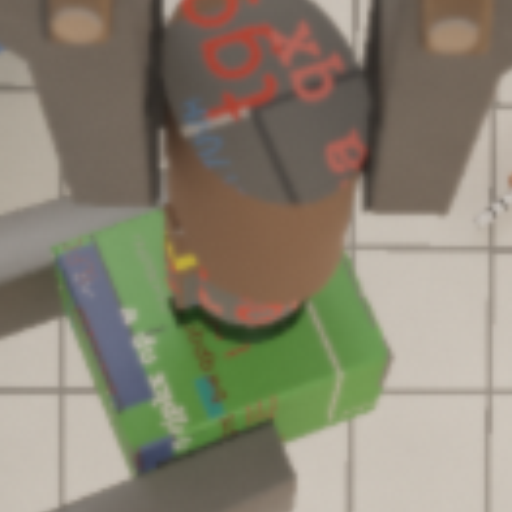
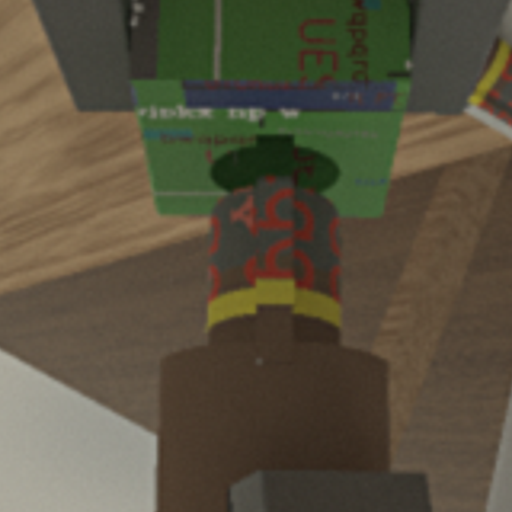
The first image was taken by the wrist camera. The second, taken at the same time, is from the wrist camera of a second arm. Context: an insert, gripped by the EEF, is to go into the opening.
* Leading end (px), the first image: (249, 269)
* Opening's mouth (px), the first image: (247, 285)
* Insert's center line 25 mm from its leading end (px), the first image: (256, 193)
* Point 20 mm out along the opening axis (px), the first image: (253, 229)
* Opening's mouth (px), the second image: (274, 173)
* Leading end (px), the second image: (274, 211)
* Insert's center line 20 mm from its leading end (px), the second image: (274, 344)
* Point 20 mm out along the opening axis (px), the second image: (274, 304)
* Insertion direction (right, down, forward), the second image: [0.01, -0.95, 0.31]
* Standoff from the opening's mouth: 0.60 cm
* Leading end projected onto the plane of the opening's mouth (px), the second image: (275, 173)
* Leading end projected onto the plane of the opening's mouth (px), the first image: (247, 285)
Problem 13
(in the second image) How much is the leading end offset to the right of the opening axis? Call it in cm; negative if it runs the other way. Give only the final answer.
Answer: 0.00
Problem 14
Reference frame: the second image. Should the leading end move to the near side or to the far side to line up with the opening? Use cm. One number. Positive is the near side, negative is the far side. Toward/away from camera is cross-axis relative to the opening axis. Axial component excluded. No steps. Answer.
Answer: 0.00
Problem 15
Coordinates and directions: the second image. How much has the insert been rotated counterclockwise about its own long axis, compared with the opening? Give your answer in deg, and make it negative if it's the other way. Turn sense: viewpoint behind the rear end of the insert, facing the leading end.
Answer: 0
